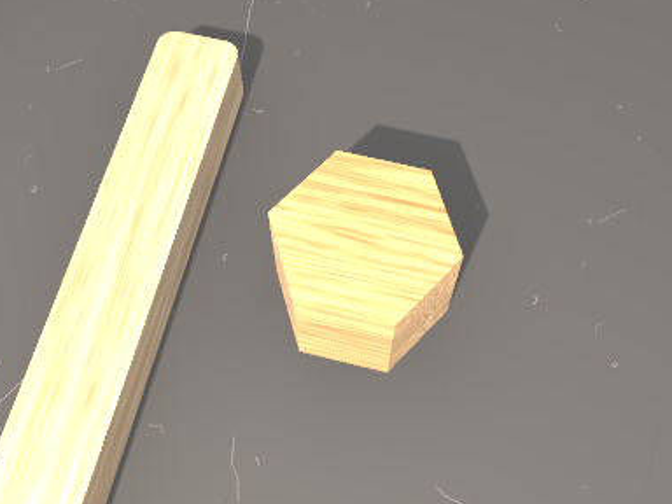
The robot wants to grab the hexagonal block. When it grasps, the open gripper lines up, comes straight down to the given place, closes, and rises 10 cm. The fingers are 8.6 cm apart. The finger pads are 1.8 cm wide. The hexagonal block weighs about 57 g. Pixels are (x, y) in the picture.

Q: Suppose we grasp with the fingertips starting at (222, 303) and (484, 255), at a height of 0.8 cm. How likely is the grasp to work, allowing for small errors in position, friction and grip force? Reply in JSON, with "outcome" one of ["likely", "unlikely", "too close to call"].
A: {"outcome": "likely"}
